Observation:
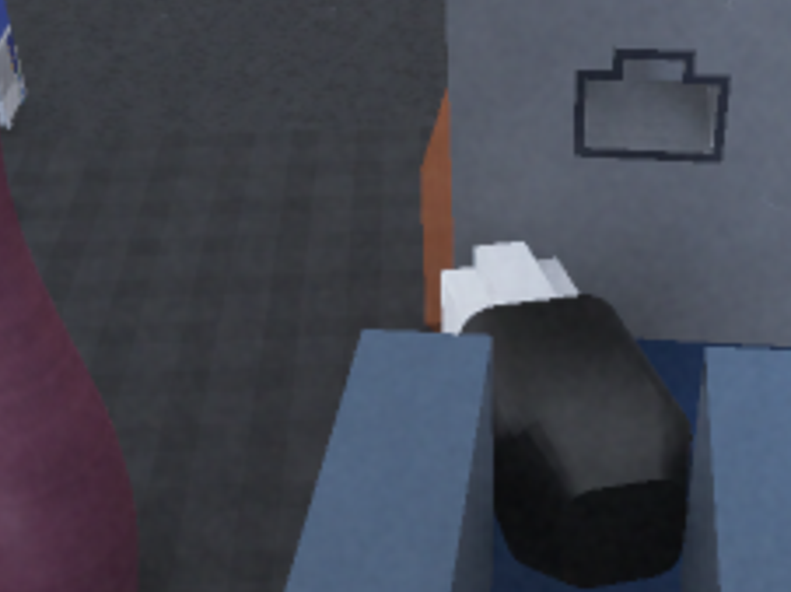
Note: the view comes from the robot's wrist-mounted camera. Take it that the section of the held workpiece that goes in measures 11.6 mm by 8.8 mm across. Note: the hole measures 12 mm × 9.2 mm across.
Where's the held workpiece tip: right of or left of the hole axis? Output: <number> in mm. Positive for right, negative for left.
-13
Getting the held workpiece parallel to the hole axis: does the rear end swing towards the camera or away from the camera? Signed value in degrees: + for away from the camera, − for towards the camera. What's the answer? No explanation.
+10
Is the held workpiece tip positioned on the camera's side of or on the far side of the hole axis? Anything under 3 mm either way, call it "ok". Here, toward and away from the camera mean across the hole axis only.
Far side
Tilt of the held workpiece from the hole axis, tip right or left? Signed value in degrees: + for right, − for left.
-18
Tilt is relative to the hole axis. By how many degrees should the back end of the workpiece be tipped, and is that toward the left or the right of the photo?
18°, toward the left.
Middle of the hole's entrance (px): (650, 117)
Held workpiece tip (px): (498, 293)
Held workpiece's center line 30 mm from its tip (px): (584, 459)
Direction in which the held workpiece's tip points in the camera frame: [-0.26, -0.44, 0.86]
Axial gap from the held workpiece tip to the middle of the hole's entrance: 2 mm
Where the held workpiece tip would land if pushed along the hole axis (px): (501, 280)
